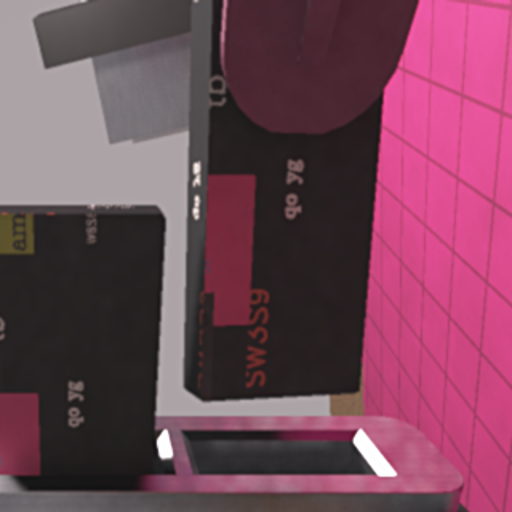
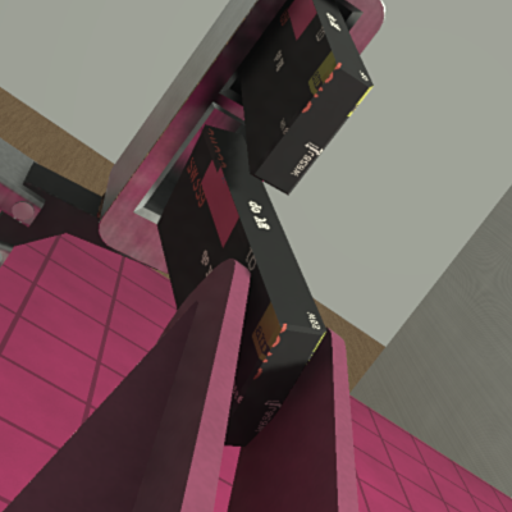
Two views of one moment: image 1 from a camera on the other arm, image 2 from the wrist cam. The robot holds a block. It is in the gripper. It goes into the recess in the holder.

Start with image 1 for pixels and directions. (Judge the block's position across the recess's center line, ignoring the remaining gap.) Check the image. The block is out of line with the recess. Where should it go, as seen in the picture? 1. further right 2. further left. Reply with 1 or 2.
1

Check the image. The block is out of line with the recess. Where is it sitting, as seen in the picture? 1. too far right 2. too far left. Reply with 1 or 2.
2

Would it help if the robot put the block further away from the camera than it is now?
Yes

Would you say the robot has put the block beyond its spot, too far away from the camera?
No

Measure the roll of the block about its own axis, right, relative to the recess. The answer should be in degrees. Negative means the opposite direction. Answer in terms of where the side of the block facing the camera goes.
+10

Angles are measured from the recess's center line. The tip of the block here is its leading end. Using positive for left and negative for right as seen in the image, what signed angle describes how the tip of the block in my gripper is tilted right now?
-4°

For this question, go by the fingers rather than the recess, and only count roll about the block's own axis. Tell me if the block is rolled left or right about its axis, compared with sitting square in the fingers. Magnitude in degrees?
right, 15 degrees

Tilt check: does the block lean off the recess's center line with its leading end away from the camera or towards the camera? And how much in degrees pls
towards, 11 degrees

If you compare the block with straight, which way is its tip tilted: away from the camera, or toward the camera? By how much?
Toward the camera, 11 degrees

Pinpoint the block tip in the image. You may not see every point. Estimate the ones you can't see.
(269, 392)

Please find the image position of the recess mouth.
(281, 451)

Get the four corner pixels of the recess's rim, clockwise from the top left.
(189, 433), (355, 433), (383, 470), (200, 470)

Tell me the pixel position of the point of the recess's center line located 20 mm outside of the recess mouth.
(298, 335)

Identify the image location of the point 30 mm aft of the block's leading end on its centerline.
(280, 185)

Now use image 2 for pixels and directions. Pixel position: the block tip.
(198, 178)

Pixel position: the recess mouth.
(201, 174)

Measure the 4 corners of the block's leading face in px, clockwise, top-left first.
(206, 125), (238, 134), (191, 227), (159, 221)

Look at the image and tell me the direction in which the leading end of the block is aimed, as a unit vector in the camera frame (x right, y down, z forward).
[-0.37, -0.52, 0.76]

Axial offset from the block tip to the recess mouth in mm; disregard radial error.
12 mm

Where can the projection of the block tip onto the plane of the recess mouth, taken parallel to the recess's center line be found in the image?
(199, 151)

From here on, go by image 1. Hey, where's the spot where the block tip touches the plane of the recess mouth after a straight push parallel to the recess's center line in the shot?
(260, 461)

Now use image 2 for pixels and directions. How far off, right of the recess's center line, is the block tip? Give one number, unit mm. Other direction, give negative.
-1

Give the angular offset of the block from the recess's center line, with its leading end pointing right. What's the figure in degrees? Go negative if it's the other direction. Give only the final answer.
-11
